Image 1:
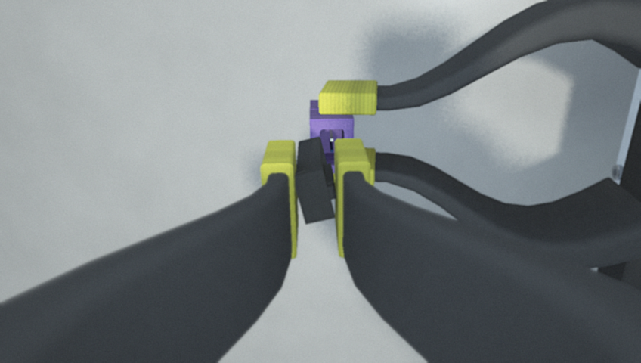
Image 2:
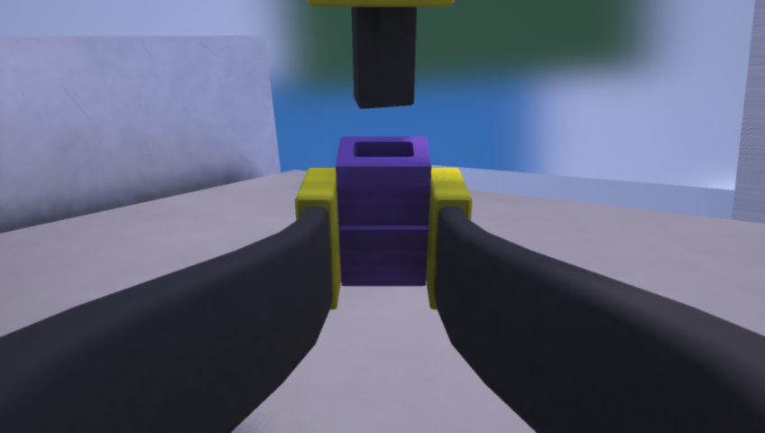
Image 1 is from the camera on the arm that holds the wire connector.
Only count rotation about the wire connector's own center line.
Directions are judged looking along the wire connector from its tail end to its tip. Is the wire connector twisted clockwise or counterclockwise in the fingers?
counterclockwise
